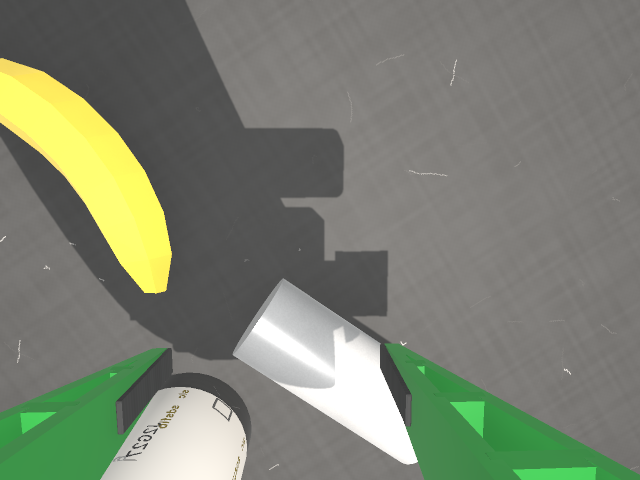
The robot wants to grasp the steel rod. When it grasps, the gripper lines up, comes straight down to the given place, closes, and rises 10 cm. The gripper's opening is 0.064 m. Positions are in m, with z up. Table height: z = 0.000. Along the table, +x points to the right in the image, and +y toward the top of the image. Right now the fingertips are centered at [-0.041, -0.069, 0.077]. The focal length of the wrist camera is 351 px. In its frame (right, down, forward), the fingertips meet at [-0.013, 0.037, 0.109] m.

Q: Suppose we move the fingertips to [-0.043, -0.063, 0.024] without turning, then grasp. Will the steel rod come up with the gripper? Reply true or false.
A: false

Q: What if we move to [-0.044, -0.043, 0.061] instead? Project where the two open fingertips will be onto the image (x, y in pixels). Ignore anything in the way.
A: [178, 267] and [363, 265]
